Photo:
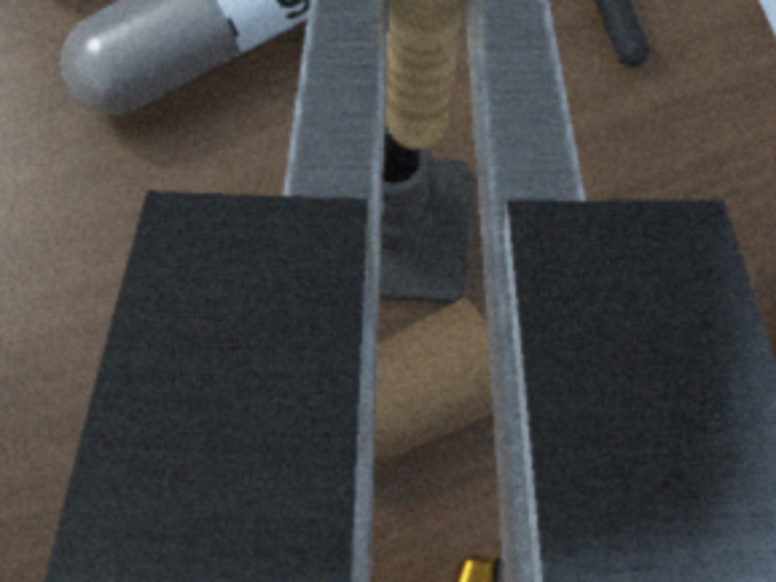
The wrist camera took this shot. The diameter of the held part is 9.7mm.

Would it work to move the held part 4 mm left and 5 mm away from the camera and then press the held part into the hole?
Yes. It's already straight, so go ahead.

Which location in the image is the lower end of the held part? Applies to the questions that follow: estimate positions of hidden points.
(417, 122)

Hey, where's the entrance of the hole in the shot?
(394, 158)

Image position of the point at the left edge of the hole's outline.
(367, 156)

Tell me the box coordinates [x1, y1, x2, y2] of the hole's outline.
[367, 132, 420, 183]

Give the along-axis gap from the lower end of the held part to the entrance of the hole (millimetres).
36 mm

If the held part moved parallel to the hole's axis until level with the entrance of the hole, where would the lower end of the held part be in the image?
(413, 184)

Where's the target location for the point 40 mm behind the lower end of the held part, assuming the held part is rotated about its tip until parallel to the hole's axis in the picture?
(424, 25)
